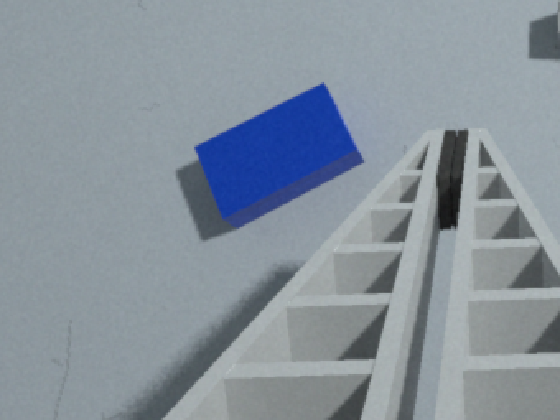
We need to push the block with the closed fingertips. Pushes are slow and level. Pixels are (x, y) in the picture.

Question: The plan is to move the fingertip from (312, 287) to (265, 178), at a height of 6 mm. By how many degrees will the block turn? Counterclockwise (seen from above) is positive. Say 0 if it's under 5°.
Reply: -27
